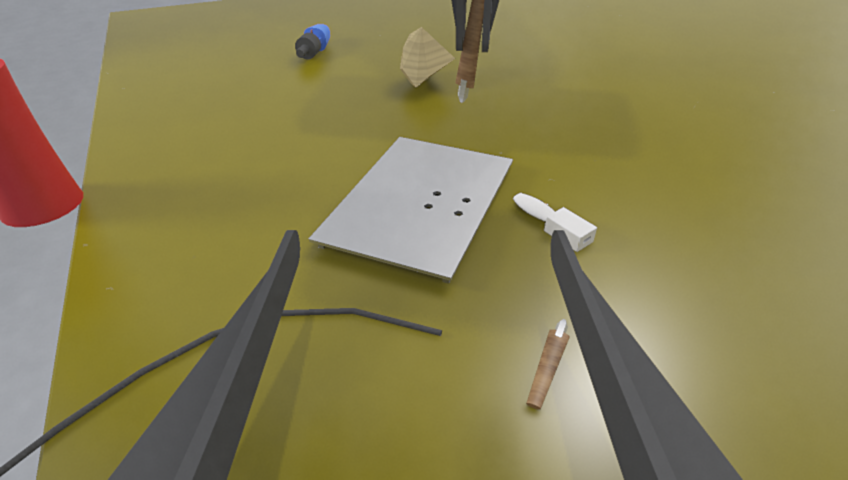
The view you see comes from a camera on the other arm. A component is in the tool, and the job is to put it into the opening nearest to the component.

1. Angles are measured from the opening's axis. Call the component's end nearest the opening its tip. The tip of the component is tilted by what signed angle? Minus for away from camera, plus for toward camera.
-4°
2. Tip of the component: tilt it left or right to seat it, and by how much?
Right by 6°
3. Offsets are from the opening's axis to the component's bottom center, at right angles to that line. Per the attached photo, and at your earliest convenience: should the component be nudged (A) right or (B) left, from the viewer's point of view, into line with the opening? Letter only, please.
A
